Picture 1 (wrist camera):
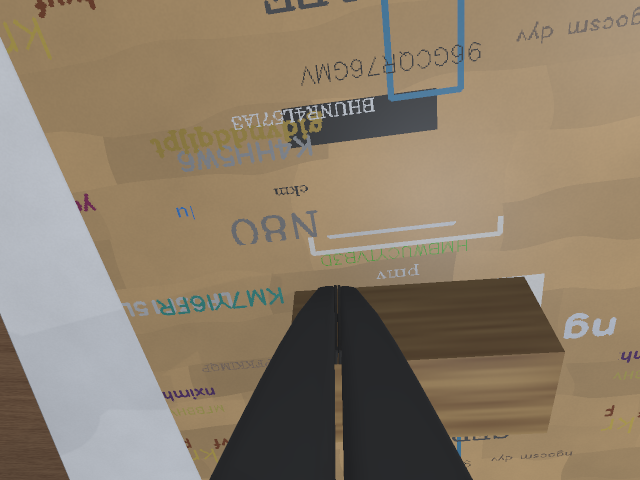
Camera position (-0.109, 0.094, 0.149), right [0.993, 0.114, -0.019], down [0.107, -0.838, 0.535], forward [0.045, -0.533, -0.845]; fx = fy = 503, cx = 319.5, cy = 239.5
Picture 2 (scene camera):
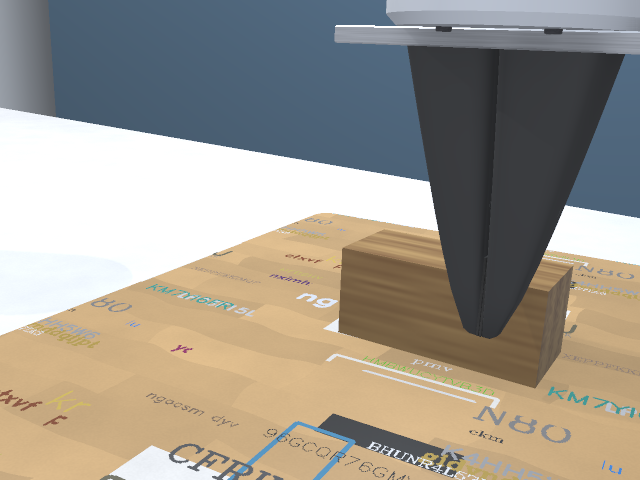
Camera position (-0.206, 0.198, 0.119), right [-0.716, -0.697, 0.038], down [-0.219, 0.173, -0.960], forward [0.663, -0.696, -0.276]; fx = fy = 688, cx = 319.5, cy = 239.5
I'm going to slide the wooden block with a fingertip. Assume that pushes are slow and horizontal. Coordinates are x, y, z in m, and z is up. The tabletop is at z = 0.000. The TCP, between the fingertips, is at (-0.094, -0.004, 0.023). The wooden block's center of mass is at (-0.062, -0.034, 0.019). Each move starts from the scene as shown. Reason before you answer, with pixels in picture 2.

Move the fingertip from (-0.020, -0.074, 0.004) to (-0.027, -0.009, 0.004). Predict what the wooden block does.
Center of mass: (451, 299)
Path: (423, 285) to (346, 323)
Looking along the push, its line passes 0.038 m right of the center of mass.
Pushing on the right turns it counterclockwise.
Answer: It slides, and turns counterclockwise by about 45° (seen from above).

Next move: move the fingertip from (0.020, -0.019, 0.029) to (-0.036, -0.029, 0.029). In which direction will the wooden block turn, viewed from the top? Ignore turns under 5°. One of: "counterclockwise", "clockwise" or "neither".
Center of mass: (451, 299)
Path: (291, 239) to (396, 263)
The line of the push goes through the center of mass.
That leaves almost no lever to turn it.
Answer: neither
